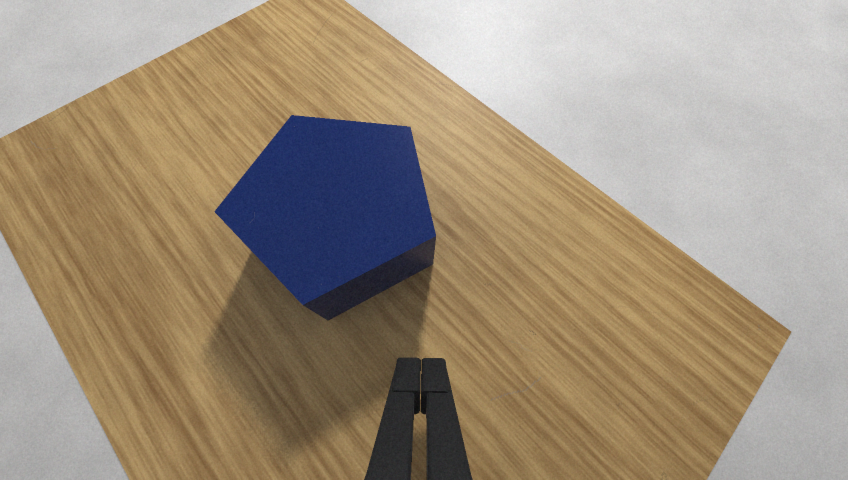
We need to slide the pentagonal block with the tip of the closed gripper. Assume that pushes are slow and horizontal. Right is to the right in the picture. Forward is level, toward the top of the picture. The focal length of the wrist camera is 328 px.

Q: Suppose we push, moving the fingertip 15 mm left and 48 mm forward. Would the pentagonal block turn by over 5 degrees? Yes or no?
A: Yes

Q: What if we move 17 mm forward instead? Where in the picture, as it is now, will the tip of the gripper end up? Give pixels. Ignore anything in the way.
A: [420, 320]

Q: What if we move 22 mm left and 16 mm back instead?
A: [356, 418]

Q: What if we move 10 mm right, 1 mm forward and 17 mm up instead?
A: [454, 363]
